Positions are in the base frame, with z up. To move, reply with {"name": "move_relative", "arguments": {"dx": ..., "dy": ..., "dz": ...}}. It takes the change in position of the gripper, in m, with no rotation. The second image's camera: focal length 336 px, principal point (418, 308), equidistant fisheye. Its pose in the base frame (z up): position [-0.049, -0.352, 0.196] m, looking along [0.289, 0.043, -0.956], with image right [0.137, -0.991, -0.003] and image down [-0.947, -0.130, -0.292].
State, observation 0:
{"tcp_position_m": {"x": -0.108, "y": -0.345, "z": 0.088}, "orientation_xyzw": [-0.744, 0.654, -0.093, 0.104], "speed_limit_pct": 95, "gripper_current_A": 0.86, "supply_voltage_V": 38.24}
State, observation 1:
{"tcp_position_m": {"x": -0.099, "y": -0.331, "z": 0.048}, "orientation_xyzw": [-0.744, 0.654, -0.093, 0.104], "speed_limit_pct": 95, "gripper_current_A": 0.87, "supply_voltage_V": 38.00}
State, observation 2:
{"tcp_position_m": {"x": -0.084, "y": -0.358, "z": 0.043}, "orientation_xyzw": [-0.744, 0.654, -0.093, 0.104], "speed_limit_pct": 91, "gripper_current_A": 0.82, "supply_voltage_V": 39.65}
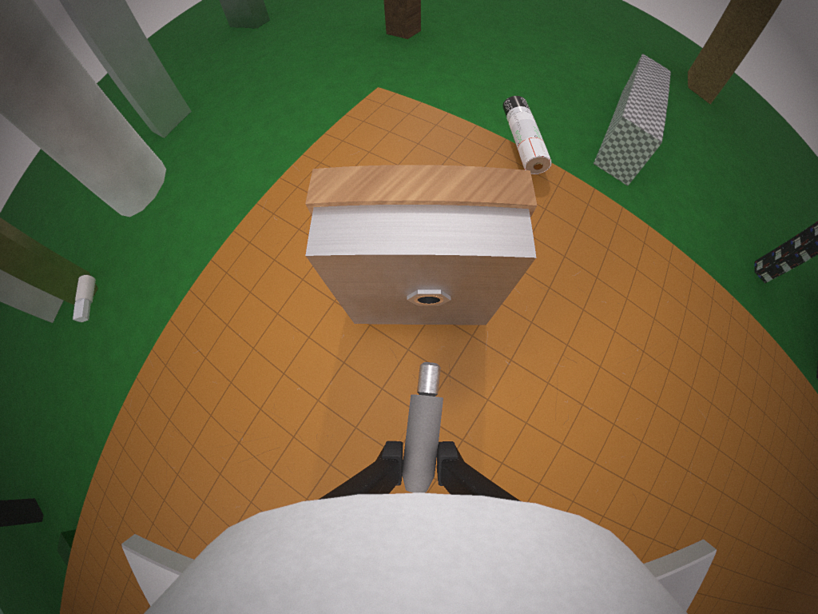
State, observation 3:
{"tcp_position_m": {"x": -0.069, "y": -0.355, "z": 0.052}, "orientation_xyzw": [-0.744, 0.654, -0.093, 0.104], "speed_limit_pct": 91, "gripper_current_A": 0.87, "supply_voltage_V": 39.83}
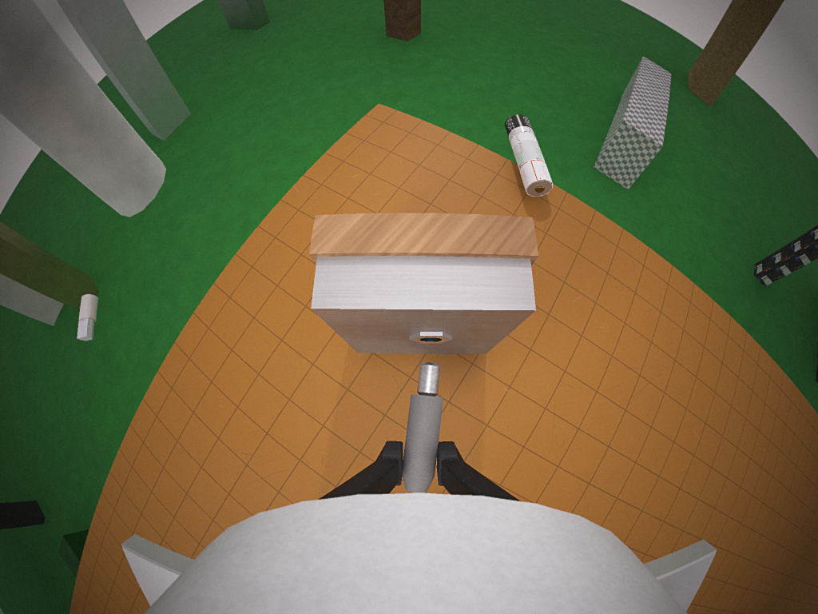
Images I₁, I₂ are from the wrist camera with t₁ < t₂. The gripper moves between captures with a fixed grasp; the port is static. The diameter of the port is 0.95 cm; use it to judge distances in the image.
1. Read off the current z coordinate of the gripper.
0.052 m
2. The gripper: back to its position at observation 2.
{"name": "move_relative", "arguments": {"dx": -0.015, "dy": -0.003, "dz": -0.009}}
